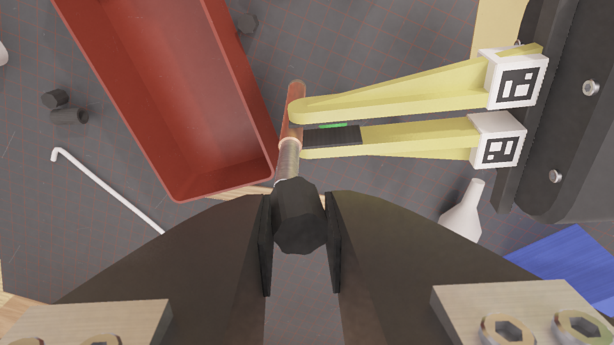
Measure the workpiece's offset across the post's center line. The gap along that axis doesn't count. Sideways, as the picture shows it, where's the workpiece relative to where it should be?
Too far right
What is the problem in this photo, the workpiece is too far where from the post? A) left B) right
B
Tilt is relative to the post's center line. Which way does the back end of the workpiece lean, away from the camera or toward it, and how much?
Toward the camera, 4 degrees.
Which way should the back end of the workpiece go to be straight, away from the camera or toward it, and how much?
Away from the camera, 4 degrees.
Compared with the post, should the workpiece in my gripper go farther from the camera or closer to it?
It should go farther from the camera.
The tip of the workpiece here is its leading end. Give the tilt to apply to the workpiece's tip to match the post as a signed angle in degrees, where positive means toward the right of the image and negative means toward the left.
+11°
